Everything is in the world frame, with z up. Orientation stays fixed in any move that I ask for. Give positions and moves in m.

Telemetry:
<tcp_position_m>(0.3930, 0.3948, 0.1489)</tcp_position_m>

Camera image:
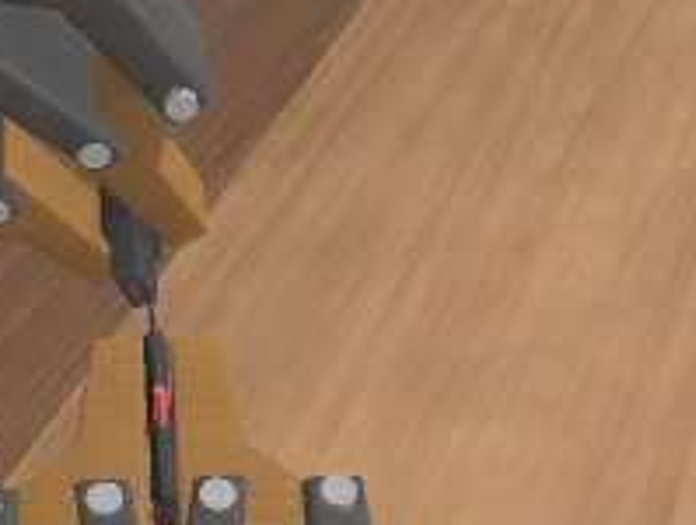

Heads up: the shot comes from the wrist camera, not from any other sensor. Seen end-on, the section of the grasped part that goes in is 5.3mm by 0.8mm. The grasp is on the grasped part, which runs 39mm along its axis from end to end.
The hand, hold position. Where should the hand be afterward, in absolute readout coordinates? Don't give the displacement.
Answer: (0.3930, 0.3948, 0.1489)
